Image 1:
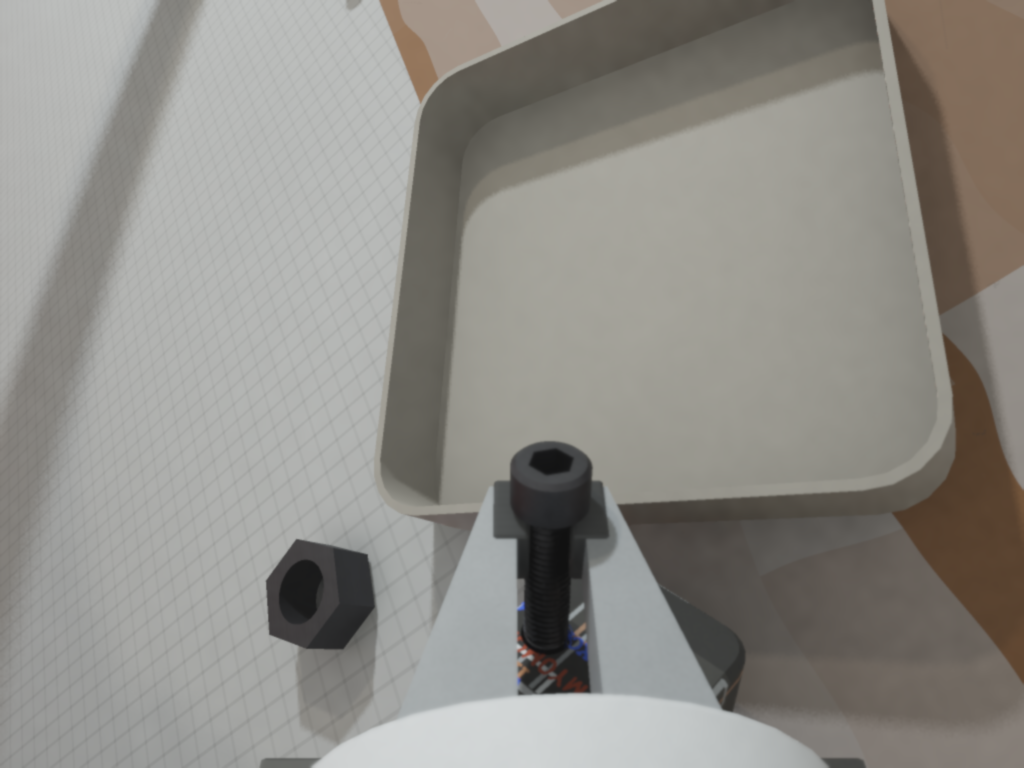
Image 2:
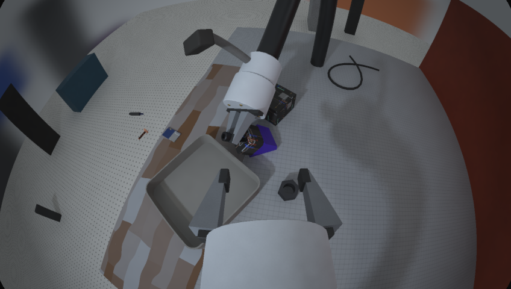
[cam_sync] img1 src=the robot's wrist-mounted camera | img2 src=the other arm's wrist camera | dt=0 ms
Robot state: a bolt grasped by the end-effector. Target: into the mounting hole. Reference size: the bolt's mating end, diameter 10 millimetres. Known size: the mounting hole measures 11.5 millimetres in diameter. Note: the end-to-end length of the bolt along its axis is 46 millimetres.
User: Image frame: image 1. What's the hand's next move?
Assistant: It's lined up and straight, so guide it straight in.
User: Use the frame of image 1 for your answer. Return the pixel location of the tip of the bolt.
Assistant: [545, 633]
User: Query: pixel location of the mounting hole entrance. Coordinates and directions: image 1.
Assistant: [546, 633]
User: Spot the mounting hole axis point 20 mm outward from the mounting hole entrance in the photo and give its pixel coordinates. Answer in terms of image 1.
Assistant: [548, 565]
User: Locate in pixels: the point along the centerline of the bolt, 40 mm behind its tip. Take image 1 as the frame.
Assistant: [550, 488]
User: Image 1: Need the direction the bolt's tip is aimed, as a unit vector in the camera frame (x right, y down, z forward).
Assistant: [0.00, 0.87, 0.50]
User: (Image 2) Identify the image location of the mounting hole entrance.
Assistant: [245, 140]
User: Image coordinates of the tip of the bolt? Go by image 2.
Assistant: [245, 140]
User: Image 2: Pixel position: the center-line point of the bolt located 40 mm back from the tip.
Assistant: [226, 136]
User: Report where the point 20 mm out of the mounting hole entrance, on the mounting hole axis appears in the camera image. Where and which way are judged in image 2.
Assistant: [236, 138]
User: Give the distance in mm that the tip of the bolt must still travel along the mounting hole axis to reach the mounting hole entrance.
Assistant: 0.2 mm
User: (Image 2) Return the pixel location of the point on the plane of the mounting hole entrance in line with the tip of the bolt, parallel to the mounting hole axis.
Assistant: [245, 140]
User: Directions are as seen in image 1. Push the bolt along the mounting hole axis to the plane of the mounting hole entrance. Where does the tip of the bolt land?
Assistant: [545, 633]
